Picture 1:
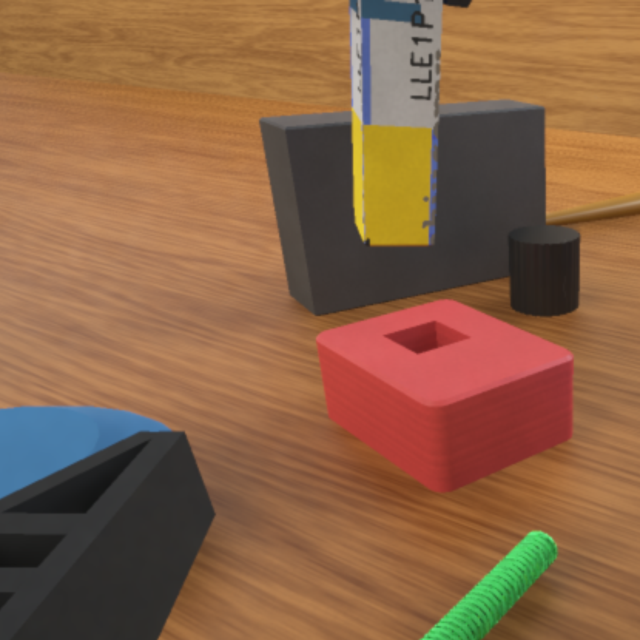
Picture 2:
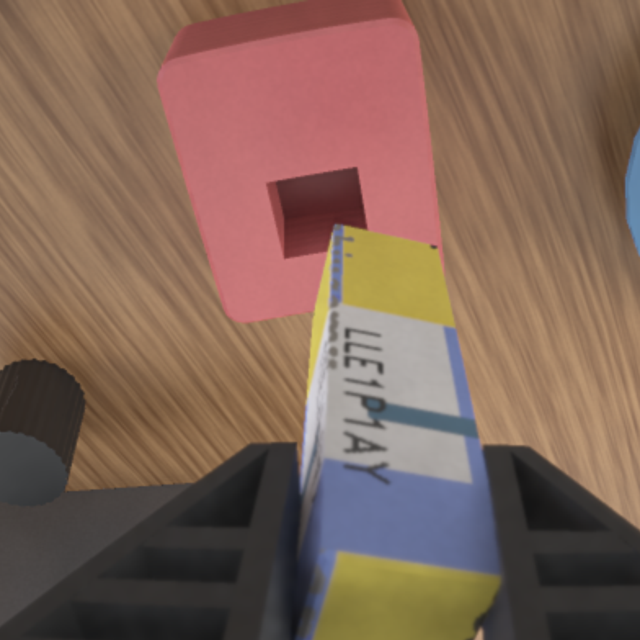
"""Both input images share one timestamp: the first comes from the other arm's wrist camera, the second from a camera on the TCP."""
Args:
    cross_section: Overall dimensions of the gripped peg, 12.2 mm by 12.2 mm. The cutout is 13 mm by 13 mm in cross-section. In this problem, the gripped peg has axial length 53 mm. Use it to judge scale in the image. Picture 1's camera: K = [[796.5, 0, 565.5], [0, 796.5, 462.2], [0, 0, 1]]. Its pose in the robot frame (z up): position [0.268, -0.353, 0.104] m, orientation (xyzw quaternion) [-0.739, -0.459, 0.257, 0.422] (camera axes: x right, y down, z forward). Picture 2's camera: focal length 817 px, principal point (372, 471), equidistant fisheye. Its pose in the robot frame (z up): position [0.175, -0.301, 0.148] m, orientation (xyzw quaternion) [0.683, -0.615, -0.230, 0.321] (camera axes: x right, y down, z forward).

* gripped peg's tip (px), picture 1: (393, 234)
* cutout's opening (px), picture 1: (426, 336)
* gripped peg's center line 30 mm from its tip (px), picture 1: (394, 53)
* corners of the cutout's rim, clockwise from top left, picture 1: (382, 335), (435, 320), (471, 337), (417, 354)
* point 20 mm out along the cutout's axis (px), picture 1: (418, 237)
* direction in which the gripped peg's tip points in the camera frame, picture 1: [-0.13, 0.81, 0.57]
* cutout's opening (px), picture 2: (319, 214)
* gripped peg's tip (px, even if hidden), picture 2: (373, 278)
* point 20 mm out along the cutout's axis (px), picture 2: (324, 290)
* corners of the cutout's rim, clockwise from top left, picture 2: (265, 182), (357, 166), (370, 244), (283, 259)
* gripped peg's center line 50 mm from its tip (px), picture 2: (390, 593)
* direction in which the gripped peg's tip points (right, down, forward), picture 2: [-0.02, -0.63, 0.78]
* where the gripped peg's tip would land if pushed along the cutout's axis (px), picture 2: (360, 195)
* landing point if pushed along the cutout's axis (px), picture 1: (405, 347)
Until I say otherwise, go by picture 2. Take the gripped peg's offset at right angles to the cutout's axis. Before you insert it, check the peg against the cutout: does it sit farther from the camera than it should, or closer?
Closer
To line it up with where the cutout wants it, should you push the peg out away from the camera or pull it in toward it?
Push out
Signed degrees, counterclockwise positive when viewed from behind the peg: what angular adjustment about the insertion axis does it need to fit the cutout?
+22
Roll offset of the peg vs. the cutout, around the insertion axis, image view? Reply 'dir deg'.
cw 22
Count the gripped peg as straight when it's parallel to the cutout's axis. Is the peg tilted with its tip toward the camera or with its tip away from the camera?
It's tilted 7° with its tip away from the camera.
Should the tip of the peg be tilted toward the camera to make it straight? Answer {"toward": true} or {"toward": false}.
{"toward": true}
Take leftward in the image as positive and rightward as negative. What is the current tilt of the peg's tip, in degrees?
-3°
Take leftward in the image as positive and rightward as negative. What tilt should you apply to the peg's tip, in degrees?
3°
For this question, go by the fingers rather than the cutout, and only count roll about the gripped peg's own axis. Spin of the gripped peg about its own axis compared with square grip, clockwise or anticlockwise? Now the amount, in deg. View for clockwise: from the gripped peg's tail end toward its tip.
clockwise, 14°
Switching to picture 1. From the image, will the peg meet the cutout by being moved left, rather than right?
No
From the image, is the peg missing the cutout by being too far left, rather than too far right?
Yes
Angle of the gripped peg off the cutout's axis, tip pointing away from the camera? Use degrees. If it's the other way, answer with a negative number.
5
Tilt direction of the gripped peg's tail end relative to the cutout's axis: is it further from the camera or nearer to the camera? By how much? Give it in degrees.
nearer, 5°
